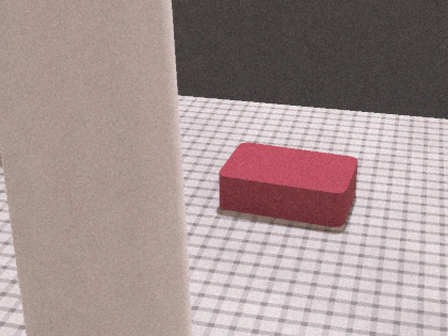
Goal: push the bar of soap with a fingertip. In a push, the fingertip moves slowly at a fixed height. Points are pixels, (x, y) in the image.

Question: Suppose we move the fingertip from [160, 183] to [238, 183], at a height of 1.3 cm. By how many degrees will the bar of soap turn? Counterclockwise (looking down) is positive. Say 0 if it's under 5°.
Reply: 0

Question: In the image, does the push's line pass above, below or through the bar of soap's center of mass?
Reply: Through it

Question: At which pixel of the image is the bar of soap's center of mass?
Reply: [289, 182]

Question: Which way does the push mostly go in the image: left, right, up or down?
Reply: right
